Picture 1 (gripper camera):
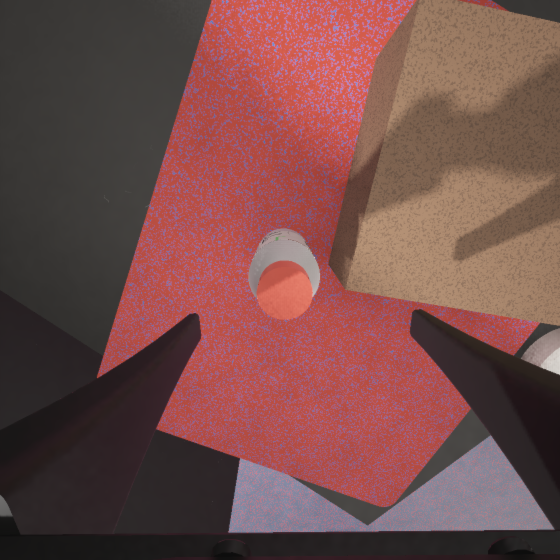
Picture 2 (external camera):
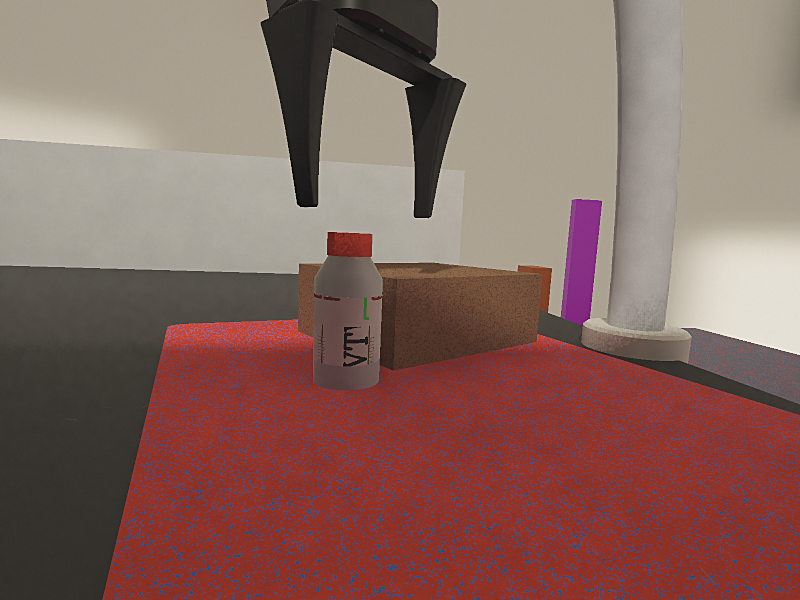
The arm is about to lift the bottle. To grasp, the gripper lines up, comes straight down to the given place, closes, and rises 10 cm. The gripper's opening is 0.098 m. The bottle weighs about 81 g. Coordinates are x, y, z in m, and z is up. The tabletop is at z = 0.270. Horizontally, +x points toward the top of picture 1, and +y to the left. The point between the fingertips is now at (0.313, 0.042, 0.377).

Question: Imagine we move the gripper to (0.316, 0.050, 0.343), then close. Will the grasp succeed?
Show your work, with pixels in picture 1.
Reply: Open fingertips: (201, 293) and (370, 290)
Their height above the table: 0.073 m
Way in: clear.
The fingers overlap it by 0.021 m from their tips.
Width at the pads: 0.034 m
Once gripped, the pads press on it about 30° from head-on.
Weight: about 81 g
Center of mass: (283, 267), 0.006 m horizontally from the middle of where it's gripped
The pads can hold that.
Answer: Yes.

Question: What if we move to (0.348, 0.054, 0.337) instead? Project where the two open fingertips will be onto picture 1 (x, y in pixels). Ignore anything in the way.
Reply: (192, 236) and (365, 233)

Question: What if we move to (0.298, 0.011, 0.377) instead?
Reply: (267, 352) and (472, 349)
